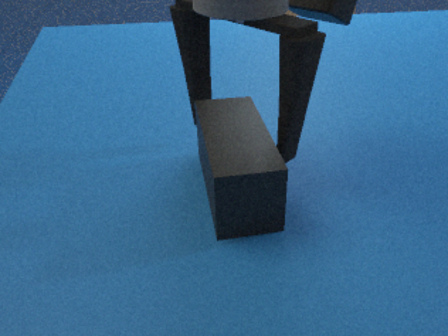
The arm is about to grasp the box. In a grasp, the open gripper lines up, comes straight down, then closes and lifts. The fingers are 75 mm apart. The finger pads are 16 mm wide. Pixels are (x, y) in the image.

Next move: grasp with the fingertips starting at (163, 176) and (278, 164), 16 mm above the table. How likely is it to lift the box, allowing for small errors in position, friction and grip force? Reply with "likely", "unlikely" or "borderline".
likely
